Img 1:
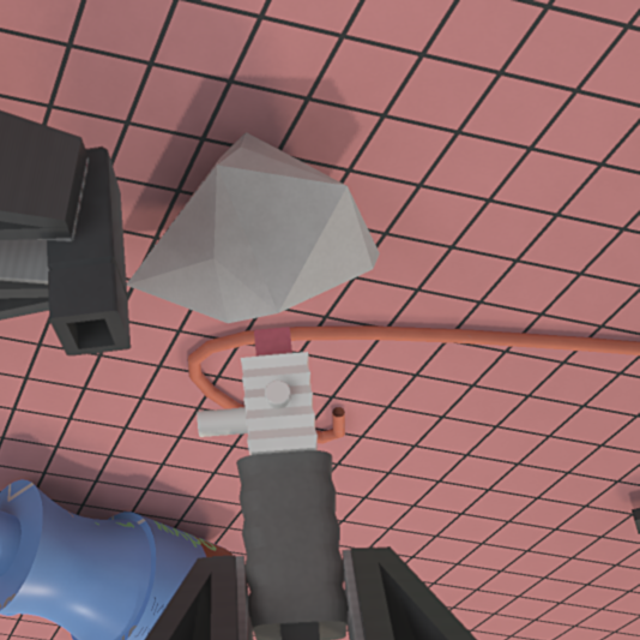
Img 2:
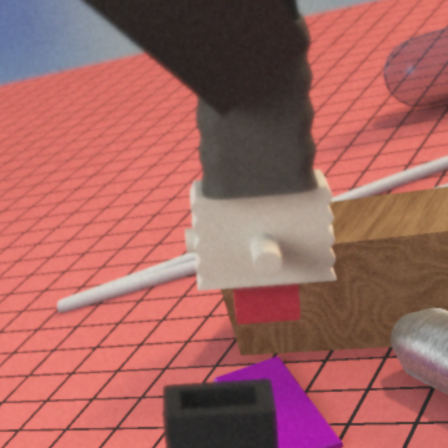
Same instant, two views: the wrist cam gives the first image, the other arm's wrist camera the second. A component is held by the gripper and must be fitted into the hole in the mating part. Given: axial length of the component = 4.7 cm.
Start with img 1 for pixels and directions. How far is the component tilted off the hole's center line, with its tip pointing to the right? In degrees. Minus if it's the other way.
2

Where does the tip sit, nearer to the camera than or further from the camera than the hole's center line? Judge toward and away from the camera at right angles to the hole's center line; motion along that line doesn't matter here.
Further

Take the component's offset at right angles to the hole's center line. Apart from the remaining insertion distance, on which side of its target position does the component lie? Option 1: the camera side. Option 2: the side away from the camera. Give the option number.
2
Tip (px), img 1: [272, 340]
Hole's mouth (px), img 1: [91, 334]
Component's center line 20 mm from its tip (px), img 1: [287, 494]
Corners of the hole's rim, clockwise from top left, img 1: [66, 323], [104, 318], [115, 345], [78, 349]
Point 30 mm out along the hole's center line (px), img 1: [103, 575]
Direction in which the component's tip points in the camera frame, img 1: [-0.01, -0.90, 0.43]
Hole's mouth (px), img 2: [218, 397]
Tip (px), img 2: [267, 315]
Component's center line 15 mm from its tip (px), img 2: [259, 199]
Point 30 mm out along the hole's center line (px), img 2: [195, 123]
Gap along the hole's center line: 1 mm
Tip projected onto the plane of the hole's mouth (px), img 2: [267, 320]
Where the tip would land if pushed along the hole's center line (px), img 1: [272, 336]

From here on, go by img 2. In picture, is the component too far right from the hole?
Yes

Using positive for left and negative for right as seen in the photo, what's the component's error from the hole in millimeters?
-6 mm
